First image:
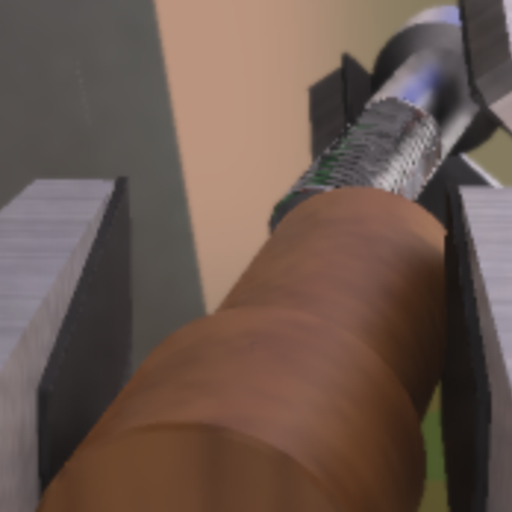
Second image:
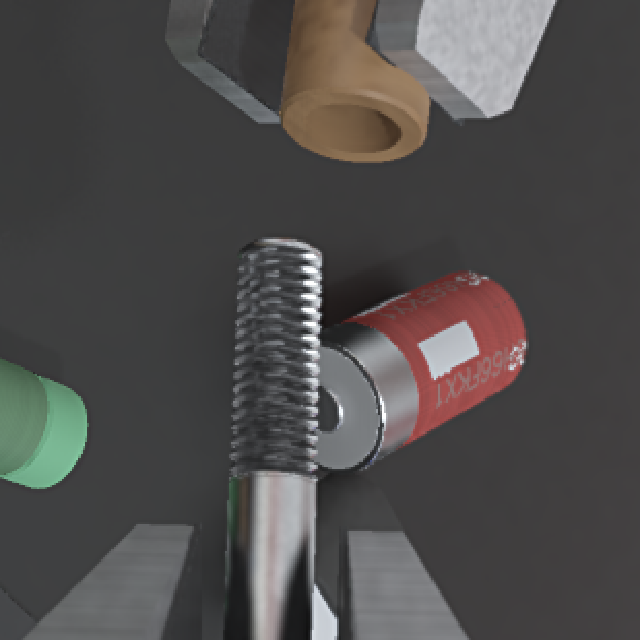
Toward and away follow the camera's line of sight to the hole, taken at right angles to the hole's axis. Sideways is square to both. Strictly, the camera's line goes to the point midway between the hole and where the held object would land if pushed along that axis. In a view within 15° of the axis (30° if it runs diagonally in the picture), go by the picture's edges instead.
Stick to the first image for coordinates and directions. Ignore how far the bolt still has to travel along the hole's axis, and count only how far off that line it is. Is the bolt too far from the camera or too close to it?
Too far from the camera, by 3.7 mm.

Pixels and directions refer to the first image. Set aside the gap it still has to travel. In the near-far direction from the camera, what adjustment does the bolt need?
Move it nearer the camera.

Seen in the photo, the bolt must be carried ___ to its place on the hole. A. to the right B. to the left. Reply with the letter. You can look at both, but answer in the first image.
A

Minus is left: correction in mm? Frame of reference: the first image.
4.2 mm

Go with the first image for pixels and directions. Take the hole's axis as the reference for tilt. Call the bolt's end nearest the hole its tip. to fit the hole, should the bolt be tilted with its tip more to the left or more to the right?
right

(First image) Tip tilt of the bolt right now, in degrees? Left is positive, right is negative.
+3°

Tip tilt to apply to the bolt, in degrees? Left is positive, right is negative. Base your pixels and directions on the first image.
-3°

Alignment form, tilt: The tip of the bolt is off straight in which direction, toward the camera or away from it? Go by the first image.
The tip is off straight by 5° away from the camera.

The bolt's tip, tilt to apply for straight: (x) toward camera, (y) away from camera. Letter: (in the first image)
x

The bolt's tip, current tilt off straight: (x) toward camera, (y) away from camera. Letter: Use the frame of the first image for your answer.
y
